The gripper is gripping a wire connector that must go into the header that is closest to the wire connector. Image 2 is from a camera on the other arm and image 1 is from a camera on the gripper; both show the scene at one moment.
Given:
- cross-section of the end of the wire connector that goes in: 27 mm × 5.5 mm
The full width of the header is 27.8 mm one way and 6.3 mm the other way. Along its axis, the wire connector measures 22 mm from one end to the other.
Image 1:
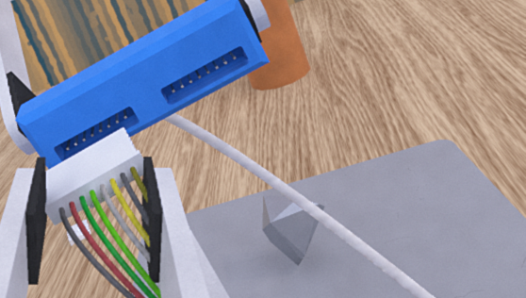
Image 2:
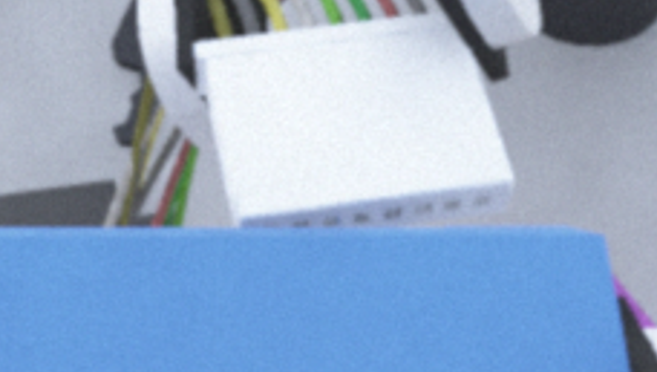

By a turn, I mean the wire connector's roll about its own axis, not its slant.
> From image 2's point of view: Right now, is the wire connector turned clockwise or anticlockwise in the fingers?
Clockwise
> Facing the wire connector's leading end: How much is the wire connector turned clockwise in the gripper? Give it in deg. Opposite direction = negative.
29
